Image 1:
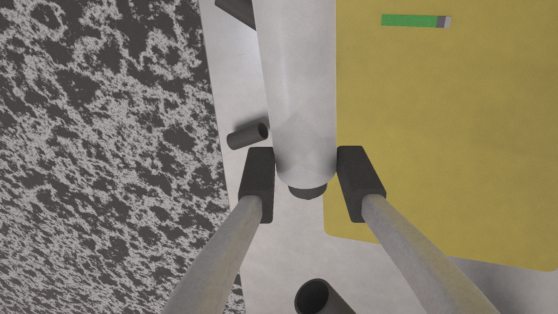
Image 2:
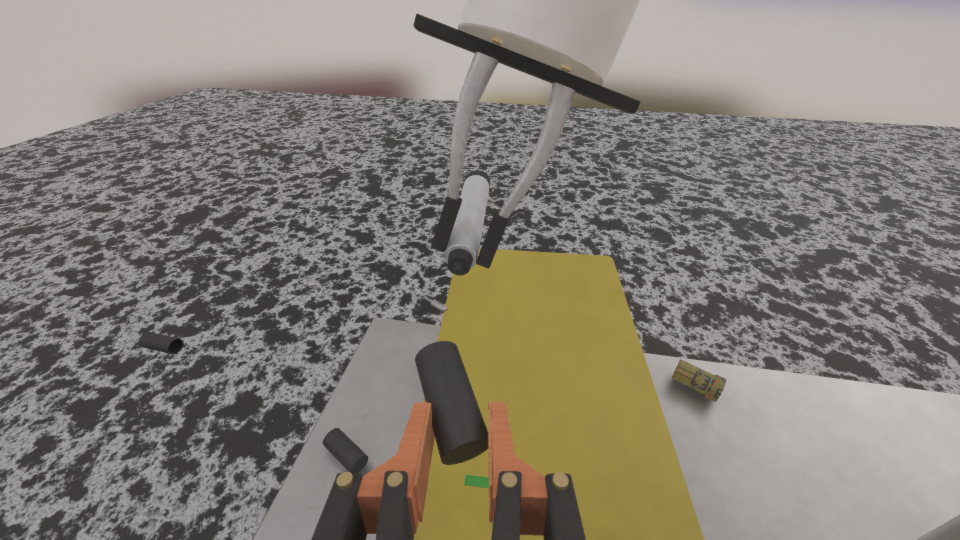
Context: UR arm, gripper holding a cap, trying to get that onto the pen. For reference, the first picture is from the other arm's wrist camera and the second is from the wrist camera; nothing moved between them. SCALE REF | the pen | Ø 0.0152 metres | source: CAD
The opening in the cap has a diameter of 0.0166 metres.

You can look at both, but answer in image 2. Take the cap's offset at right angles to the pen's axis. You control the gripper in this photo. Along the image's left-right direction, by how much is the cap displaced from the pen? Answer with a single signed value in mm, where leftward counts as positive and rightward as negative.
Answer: +1.2 mm
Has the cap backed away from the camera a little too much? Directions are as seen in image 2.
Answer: No
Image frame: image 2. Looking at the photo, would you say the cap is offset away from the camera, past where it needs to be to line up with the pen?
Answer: No
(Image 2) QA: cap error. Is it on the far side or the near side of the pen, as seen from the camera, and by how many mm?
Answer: Near side, 4.8 mm
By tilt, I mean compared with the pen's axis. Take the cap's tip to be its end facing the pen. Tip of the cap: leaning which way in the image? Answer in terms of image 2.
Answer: Left
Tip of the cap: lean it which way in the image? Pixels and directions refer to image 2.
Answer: Right
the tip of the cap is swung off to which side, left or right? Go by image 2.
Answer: left
